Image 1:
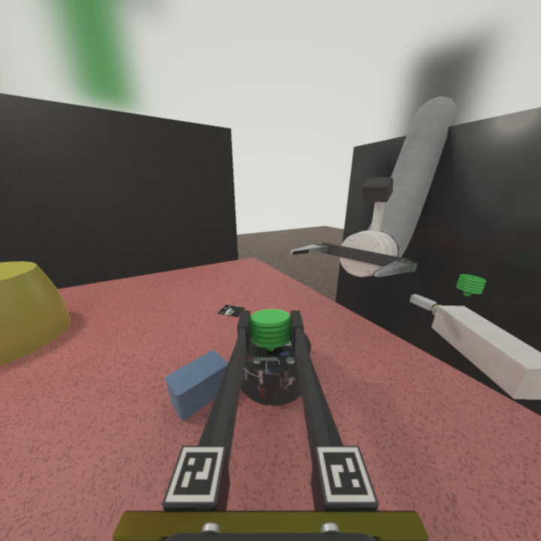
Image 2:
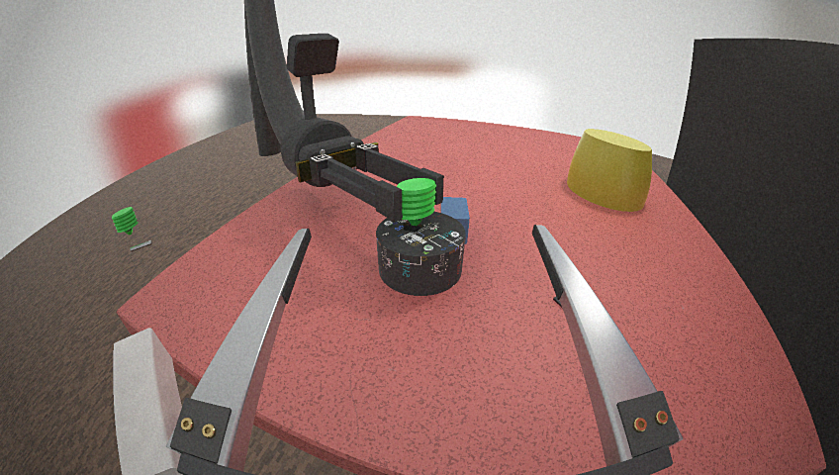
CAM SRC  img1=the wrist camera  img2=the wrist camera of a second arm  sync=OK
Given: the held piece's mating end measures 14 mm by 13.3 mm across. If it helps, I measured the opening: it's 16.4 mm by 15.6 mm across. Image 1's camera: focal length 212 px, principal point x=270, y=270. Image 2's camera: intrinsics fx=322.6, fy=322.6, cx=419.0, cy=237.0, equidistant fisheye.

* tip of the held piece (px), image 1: x=271, y=348
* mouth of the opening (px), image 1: x=274, y=349
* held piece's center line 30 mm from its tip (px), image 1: x=270, y=318
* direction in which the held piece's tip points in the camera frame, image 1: [0.04, 0.94, 0.35]
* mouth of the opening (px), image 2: x=412, y=226
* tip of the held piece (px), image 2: x=414, y=223
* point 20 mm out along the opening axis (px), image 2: x=412, y=202
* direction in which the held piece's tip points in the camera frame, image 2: [-0.04, 0.86, 0.51]
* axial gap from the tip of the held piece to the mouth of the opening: 0.12 cm
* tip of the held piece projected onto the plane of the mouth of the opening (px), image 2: x=414, y=225
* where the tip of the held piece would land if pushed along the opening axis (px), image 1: x=271, y=349
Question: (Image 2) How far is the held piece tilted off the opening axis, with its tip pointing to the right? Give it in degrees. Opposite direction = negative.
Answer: -1
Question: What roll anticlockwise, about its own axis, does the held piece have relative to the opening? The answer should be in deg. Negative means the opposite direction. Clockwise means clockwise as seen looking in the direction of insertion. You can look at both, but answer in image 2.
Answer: 0
